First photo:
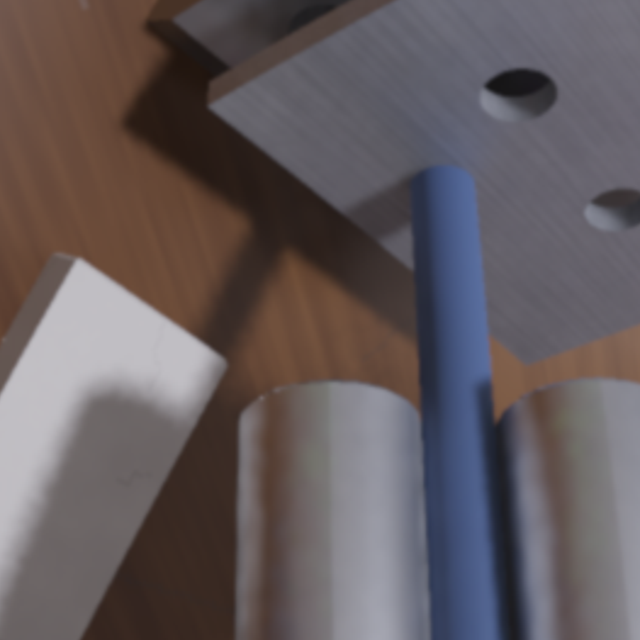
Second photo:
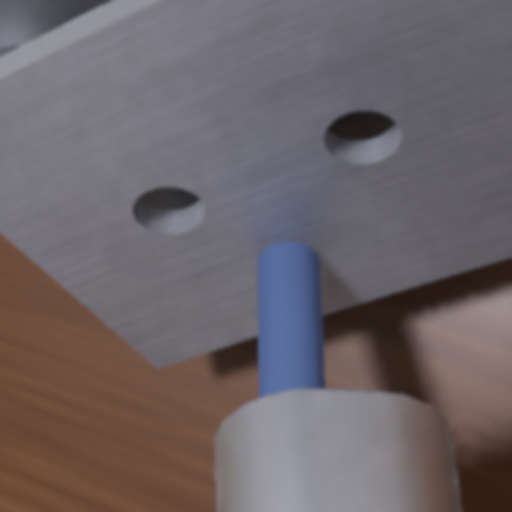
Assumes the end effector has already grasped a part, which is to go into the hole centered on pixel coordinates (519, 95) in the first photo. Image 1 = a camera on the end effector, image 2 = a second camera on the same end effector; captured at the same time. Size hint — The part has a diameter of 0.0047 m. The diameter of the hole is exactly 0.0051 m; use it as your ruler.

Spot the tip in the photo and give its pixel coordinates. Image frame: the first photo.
(441, 186)
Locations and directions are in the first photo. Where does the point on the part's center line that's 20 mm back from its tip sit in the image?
(458, 430)
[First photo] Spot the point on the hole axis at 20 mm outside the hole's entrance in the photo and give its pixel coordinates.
(554, 351)
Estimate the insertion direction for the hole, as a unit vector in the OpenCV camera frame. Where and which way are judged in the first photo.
[-0.01, -0.91, 0.42]
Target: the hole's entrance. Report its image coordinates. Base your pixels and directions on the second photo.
(169, 211)
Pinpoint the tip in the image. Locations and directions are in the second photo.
(288, 261)
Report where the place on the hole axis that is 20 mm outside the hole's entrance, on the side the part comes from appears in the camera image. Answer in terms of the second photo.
(163, 456)
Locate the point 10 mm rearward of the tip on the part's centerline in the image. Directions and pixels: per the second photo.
(291, 373)
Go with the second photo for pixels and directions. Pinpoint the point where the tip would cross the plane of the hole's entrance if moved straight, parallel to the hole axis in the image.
(288, 260)
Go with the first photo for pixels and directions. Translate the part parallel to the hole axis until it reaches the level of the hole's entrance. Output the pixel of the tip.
(441, 184)
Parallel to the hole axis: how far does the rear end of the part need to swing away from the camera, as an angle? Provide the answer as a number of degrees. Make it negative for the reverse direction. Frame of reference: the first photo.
0.8
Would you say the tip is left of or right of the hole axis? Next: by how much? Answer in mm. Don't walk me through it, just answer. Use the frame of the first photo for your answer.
6.0 mm left
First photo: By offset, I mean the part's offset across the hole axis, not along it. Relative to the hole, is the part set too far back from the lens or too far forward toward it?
Too far back from the lens, 8.4 mm.
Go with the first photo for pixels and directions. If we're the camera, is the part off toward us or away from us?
away from us
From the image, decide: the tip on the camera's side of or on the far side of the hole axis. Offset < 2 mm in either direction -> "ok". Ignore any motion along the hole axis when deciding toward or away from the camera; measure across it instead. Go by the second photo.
far side
